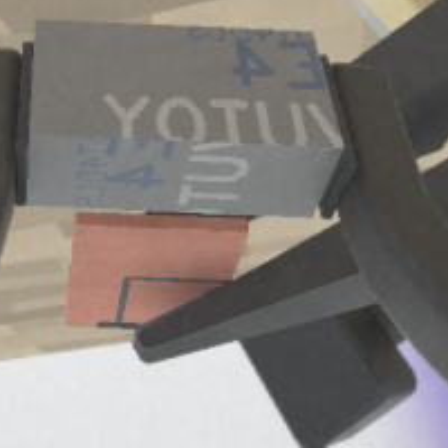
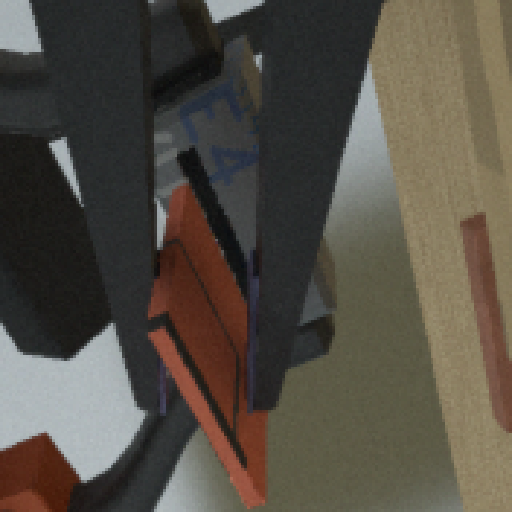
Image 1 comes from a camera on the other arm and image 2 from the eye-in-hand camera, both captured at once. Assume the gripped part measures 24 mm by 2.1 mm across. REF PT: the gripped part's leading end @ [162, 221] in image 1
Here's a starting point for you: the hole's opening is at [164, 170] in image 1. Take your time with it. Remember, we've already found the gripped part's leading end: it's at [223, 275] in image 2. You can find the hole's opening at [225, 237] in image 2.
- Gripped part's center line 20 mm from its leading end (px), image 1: [146, 288]
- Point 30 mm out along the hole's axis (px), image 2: [215, 356]
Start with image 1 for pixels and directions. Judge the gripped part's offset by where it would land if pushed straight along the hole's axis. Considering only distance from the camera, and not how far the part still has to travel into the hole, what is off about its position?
It is too far from the camera
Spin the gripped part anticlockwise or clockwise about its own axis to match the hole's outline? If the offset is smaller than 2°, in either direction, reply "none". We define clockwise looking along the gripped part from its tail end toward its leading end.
none
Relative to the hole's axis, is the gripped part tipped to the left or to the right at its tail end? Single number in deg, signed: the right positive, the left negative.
0.0
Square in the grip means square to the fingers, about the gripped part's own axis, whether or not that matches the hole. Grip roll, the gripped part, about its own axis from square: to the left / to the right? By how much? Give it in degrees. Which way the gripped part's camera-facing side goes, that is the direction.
26.1° left
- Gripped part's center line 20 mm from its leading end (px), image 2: [215, 362]
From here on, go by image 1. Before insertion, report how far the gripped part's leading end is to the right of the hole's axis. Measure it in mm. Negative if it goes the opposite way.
+1.1
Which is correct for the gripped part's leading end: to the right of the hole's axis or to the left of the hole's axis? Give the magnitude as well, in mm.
1.1 mm right
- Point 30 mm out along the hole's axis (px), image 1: [139, 282]
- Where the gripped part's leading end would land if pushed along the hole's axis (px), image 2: [227, 224]
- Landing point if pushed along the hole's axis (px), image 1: [175, 164]
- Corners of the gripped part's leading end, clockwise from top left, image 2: [171, 189], [187, 181], [268, 349], [253, 355]
